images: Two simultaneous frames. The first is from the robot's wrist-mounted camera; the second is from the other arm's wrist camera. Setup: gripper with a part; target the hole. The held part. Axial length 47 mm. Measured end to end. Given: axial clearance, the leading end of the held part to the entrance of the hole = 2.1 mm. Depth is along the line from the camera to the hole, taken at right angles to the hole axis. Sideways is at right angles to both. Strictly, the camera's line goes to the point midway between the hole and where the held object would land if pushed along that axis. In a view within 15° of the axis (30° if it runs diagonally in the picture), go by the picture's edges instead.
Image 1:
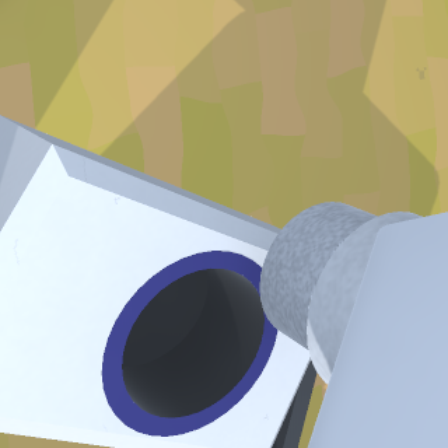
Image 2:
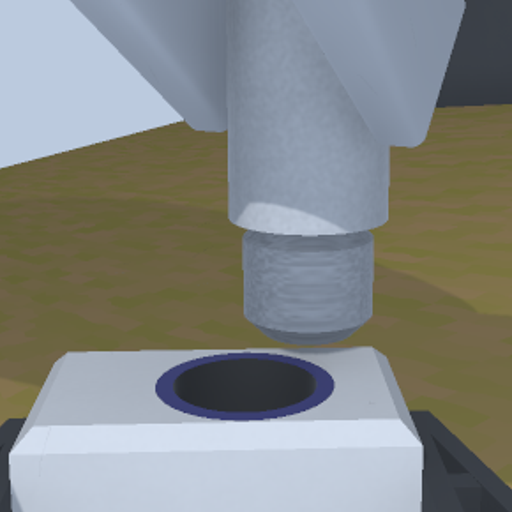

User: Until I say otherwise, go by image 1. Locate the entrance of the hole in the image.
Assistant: (197, 341)
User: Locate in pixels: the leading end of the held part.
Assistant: (309, 263)
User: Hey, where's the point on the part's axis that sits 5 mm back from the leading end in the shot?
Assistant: (334, 276)
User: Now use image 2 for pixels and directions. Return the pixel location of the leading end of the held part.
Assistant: (307, 330)
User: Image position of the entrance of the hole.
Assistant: (245, 383)
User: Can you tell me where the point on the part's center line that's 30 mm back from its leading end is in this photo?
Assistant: (308, 80)
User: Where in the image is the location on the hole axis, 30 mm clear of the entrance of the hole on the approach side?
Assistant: (242, 110)
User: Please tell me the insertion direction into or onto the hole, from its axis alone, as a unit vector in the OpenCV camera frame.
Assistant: [0.00, 0.98, 0.19]
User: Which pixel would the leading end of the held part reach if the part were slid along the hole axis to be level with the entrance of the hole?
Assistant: (307, 346)
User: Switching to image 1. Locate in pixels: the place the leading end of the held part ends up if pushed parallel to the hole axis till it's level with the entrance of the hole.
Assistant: (299, 258)
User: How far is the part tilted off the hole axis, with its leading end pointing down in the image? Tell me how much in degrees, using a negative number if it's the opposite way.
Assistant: 0
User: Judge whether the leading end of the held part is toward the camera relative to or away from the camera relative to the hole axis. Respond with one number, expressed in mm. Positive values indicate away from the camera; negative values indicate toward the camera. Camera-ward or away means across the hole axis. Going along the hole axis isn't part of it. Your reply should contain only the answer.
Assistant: 5
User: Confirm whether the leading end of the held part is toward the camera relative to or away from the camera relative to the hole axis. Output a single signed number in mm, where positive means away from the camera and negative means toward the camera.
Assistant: 5
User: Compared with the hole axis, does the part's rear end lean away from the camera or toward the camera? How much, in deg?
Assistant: 0°
